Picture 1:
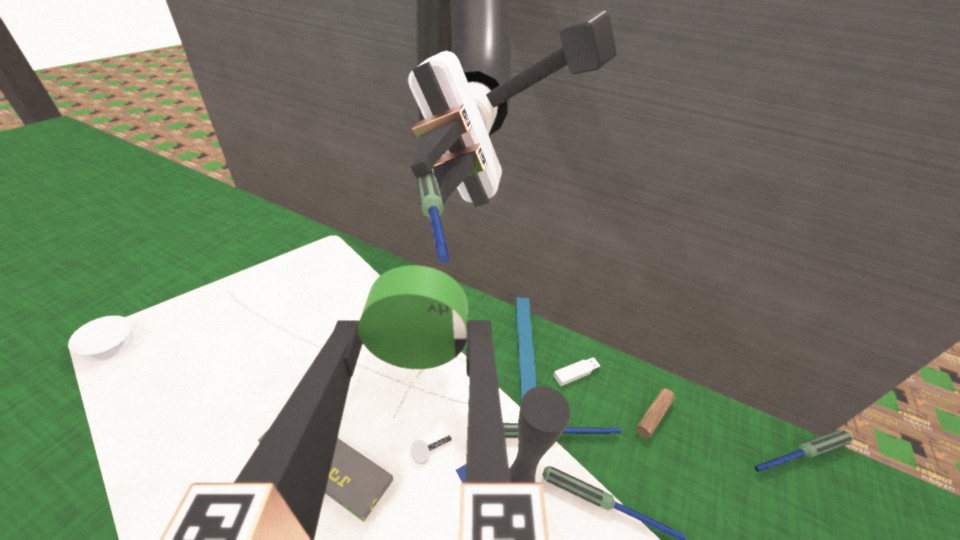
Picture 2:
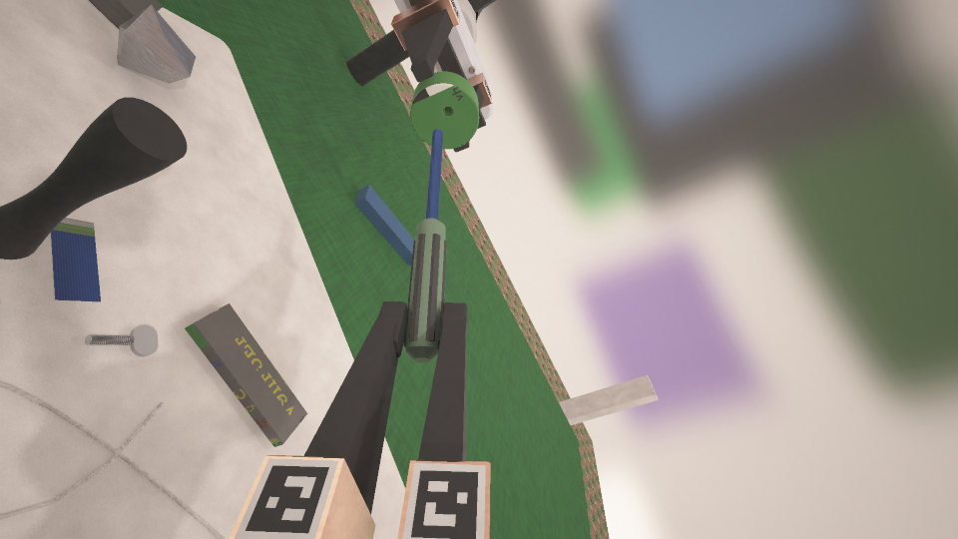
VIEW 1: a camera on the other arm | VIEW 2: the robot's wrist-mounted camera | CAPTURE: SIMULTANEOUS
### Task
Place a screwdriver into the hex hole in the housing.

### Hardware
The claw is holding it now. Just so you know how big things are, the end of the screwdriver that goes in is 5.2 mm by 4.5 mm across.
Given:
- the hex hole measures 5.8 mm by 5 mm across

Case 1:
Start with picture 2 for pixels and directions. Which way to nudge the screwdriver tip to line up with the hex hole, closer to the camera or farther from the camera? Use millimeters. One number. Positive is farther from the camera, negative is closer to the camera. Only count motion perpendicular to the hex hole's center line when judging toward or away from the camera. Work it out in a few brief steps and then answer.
Picture 2: tip at [438, 132], hex hole at [447, 111]
Picture 1: tip at [443, 258], hex hole at [425, 297]
Let g be the gap along the axis, d the offset away from picture 2's camera, and s the offset to the right in picture 2
s ≈ -4.3 mm
In picture 2 it looks 9.7 mm out along the axis: 0.44 g + 0.9 d + 0.02 s = 9.7
In picture 1 it looks 17.8 mm out along the axis: 0.67 g - 0.5 d + 0.55 s = 17.8
Solving: g = 28.0 mm, d = -2.8 mm
Answer: 2.8
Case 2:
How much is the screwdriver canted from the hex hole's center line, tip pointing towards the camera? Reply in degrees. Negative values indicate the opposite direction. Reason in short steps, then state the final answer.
If it were straight, the screwdriver would be seen about 29° from end-on
It's seen about 41° from end-on
Its rear end leans 41 - 29 = 12° farther from the camera, so its tip points closer to the camera
Answer: 12
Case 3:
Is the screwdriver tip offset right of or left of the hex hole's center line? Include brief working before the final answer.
Tip at [438, 132], hex hole at [447, 111]
Gap along the axis ≈ 28.1 mm
Pushed straight in, it lands at [440, 105]
Its miss has a component of 8.0 px left
Scale that way ≈ 1.88 px/mm
Offset = 8.0 / 1.88 = 4.3 mm
Answer: Left
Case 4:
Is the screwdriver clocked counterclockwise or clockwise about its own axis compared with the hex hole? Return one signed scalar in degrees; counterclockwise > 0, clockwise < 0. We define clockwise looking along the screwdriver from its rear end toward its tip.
-2
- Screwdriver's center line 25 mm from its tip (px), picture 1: [438, 233]
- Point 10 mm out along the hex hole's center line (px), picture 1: [428, 280]
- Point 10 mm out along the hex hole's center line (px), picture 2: [447, 120]
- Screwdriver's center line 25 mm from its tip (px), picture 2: [435, 170]
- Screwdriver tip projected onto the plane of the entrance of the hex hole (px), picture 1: [438, 302]
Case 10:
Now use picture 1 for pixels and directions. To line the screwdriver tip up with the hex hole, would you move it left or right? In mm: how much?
5.0 mm left
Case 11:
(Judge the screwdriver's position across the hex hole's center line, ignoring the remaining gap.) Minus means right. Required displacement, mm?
5.0 mm
